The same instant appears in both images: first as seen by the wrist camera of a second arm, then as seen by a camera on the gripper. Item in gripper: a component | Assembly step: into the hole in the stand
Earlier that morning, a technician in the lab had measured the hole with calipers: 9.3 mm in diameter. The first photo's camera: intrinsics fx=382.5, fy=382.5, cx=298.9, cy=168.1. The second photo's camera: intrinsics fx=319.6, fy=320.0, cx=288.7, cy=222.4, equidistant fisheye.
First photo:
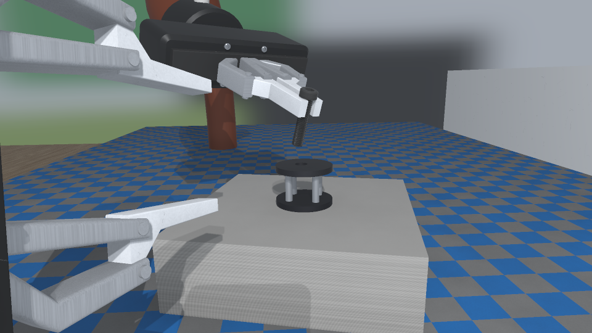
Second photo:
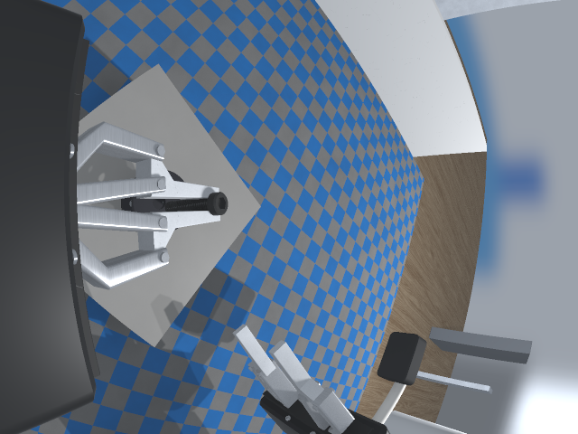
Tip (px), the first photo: [297, 144]
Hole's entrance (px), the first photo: [301, 163]
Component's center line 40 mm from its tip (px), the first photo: [309, 90]
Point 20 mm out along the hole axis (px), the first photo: [300, 136]
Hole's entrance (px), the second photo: [159, 202]
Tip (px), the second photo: [169, 207]
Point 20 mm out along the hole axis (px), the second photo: [172, 201]
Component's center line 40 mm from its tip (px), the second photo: [220, 203]
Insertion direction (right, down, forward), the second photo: [-0.72, -0.02, 0.70]
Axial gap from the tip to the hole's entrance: 14.6 mm
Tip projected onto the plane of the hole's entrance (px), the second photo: [160, 208]
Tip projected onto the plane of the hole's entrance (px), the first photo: [297, 164]
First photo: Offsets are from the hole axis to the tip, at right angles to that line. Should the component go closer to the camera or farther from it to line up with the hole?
Farther
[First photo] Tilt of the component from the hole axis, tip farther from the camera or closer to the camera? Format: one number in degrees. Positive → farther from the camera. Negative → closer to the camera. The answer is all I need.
+14
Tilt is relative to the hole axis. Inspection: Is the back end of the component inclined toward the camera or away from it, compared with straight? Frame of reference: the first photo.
The back end is inclined 14° toward the camera.
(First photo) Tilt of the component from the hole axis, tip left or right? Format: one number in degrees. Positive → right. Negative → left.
-12
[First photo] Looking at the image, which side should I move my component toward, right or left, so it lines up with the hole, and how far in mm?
Right, 2.8 mm
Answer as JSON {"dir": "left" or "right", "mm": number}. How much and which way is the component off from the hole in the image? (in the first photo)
{"dir": "left", "mm": 2.8}
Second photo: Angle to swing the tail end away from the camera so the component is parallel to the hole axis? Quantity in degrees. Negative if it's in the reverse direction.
-19
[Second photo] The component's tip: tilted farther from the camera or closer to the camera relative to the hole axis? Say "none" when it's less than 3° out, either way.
Closer
